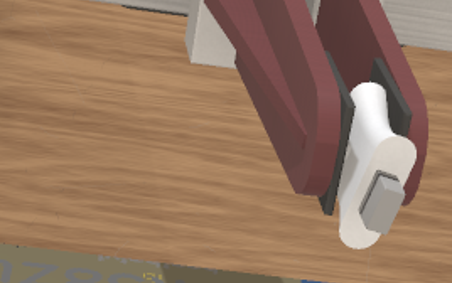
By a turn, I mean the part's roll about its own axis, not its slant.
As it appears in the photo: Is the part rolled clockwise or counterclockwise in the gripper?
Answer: clockwise
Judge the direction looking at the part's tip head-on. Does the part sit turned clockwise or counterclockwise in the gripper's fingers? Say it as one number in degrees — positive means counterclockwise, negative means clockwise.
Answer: -12
